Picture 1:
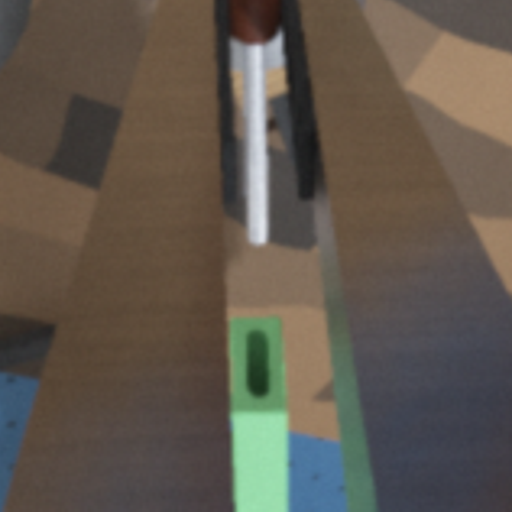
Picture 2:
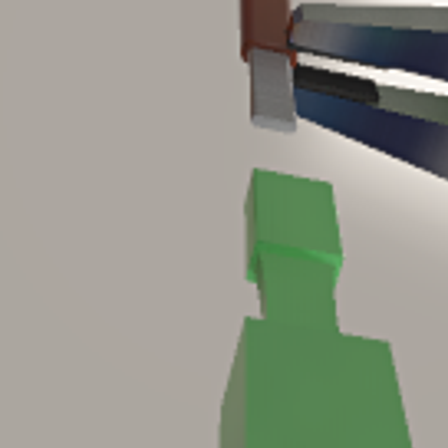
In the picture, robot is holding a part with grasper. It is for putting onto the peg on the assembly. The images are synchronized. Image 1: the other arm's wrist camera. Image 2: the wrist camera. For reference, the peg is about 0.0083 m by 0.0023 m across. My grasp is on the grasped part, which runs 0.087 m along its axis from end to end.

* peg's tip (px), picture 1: (256, 213)
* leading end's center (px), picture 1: (257, 362)
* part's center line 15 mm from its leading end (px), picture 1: (258, 437)
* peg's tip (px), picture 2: (274, 124)
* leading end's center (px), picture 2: (288, 193)
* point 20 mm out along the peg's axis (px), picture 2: (278, 177)
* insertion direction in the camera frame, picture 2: [-0.05, -0.40, 0.91]
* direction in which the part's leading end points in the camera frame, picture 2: [-0.05, -0.40, 0.91]
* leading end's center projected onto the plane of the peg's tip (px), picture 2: (282, 125)
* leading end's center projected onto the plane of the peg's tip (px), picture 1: (255, 224)
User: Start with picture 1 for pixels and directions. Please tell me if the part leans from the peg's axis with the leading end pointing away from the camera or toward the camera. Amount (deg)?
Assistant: 0°
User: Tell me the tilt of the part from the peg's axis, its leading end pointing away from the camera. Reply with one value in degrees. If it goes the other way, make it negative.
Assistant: 0
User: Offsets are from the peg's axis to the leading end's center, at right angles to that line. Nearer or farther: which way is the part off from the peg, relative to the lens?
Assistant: Nearer
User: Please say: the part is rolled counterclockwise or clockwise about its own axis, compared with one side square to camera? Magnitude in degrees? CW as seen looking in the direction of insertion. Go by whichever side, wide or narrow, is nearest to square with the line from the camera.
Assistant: 2° clockwise
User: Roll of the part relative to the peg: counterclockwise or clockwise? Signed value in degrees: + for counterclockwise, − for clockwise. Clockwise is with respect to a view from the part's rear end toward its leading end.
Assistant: 1
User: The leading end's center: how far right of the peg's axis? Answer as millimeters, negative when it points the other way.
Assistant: -0.1
